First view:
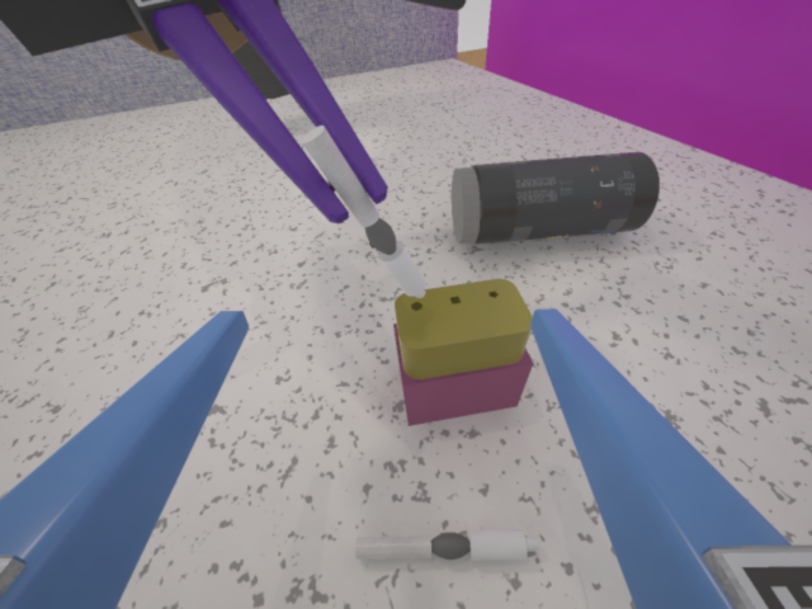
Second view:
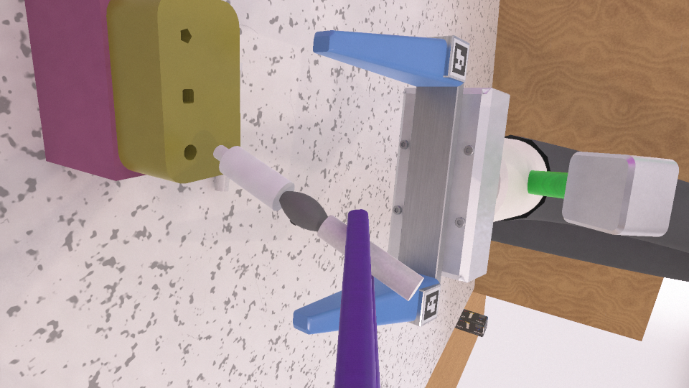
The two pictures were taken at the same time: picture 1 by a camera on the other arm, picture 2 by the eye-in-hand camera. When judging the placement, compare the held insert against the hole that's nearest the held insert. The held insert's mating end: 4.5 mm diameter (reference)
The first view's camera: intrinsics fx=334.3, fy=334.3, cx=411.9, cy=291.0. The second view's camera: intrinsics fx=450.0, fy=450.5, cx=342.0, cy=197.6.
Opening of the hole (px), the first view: (416,306)
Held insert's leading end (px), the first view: (420,294)
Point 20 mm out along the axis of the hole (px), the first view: (414,271)
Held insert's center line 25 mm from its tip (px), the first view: (393,254)
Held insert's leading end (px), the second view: (218,151)
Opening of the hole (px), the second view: (190,152)
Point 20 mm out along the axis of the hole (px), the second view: (238,162)
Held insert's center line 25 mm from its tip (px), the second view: (279,193)
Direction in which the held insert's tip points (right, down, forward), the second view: [-0.79, -0.53, 0.31]
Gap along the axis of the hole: 9.7 mm
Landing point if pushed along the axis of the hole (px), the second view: (196,146)
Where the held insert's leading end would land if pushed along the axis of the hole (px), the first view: (421,309)
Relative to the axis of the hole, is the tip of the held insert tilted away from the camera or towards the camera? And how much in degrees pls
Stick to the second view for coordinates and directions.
8° towards
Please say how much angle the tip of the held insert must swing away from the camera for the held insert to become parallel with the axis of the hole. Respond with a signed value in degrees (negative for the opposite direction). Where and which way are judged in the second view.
8
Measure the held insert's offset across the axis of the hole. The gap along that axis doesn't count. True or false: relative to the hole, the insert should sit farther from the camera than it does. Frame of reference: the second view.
False
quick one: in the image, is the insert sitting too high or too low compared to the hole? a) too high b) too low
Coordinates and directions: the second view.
a
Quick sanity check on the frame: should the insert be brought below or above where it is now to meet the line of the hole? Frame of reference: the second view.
Below
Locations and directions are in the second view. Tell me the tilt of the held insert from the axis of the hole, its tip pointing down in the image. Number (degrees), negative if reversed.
-20
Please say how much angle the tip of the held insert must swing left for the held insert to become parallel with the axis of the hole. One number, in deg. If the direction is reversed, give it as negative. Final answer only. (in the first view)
21
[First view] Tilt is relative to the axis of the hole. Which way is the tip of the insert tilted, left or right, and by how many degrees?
Right, 21 degrees
